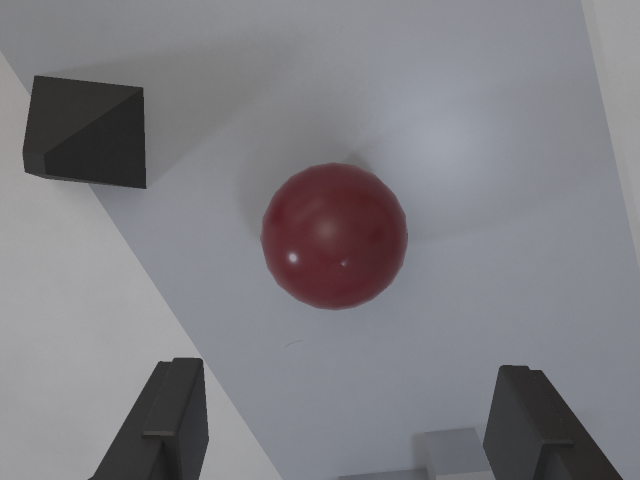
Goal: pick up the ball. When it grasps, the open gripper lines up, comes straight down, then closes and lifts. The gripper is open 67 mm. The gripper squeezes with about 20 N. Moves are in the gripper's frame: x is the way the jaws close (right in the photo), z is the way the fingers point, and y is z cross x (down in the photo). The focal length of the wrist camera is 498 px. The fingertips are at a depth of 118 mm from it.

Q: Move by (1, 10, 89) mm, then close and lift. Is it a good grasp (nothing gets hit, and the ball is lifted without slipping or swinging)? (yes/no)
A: yes

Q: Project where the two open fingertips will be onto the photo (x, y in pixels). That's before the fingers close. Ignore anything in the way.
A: (254, 269) and (418, 274)

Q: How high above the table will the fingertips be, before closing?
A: 36 mm
